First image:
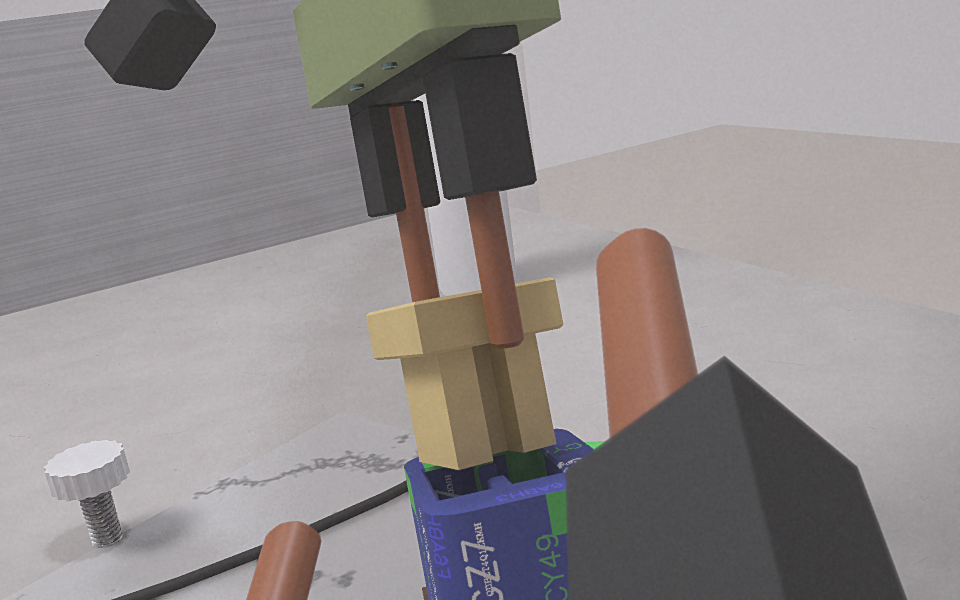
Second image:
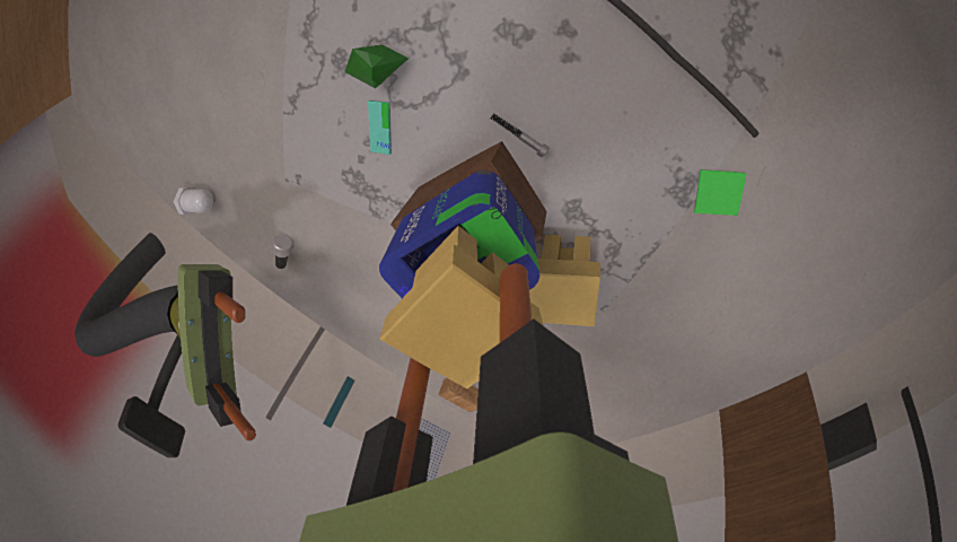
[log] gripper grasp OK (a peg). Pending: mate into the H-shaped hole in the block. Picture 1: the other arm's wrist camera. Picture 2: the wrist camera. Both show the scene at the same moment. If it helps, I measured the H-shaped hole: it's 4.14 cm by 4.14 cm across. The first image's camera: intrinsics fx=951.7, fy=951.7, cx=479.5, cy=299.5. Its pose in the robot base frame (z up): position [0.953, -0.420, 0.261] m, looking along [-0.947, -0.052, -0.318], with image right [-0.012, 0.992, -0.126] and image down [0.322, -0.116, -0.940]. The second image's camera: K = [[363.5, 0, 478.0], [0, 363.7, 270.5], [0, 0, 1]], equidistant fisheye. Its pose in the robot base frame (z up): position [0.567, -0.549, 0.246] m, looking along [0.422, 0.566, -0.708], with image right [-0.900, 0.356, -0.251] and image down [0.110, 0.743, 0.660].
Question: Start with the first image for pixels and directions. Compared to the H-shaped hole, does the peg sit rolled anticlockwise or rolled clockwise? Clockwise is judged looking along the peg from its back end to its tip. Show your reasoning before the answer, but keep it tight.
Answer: Across its tip, its midline runs from x=438, y=465 to x=532, y=441
Matched to the H-shaped hole, that would run from x=434, y=464 to x=536, y=442
So it's rolled about 15° anticlockwise
Answer: anticlockwise

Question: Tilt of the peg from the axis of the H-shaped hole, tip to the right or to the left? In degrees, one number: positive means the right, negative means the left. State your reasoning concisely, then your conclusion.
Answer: Tip at x=486, y=453
50 mm back along its center line: x=459, y=311
If it were straight, that would be at x=460, y=311
The difference has a component of 1.6 px to the left
At about 2.91 px/mm, that's 1.6 / 2.91 = 0.5 mm
Its back end leans asin(0.5 / 50) = 1° that way, so its tip points to the right
Answer: 1

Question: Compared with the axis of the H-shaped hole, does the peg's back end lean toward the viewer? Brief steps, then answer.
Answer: If it were straight, the peg would be seen about 76° from end-on
It's seen about 81° from end-on
Its back end leans 81 - 76 = 5° away from the viewer, so its tip points toward the viewer
Answer: no

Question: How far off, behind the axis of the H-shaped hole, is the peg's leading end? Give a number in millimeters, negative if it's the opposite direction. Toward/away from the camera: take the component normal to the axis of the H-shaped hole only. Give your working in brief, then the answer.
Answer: The first image: tip at x=486, y=453, H-shaped hole at x=491, y=470
The second image: tip at x=462, y=268, H-shaped hole at x=451, y=269
Let g be the gap along the axis, d the offset away from the first image's camera, and s the offset to the right in the first image
s ≈ -0.7 mm
In the first image it looks 6.0 mm out along the axis: 0.97 g + 0.26 d = 6.0
In the second image it looks 5.7 mm across the axis (right is positive): 0.8 d + 0.6 s = 5.7
Solving: g = 4.1 mm, d = 7.6 mm
Answer: 7.6
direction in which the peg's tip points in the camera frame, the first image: [0.19, 0.98, -0.01]
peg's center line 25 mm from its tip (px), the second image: x=461, y=295
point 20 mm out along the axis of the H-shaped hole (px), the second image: x=447, y=291
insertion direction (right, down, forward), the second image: [0.06, -0.58, 0.82]
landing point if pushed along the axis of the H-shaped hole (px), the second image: x=463, y=263
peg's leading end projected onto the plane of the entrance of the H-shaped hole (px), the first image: x=488, y=464
